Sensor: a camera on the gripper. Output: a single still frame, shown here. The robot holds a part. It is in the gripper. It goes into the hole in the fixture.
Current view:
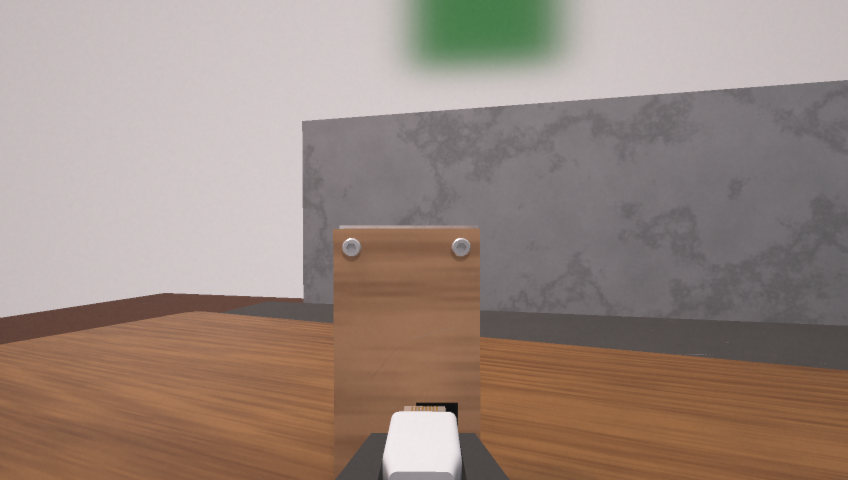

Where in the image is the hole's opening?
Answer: [437, 415]
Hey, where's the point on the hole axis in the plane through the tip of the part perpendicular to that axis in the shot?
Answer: [437, 418]
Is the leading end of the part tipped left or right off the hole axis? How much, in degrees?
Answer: 0°
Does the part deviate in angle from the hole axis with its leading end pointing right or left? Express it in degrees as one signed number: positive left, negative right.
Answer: 0
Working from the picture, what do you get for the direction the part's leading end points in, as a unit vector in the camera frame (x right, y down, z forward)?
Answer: [0.02, -0.01, 1.00]
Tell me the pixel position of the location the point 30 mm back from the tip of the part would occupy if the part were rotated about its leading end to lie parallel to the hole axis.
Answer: [423, 468]
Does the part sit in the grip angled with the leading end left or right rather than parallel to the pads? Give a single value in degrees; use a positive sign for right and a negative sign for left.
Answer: 1
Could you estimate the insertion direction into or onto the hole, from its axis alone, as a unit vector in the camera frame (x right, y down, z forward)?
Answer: [0.01, -0.01, 1.00]
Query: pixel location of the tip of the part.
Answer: [424, 417]
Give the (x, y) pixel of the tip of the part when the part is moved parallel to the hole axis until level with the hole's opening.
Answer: [424, 414]
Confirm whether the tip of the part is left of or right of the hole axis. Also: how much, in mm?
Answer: Left, 3.5 mm
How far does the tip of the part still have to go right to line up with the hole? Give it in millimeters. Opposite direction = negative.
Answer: 3.5
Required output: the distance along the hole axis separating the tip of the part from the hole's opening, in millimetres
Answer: 2.6 mm
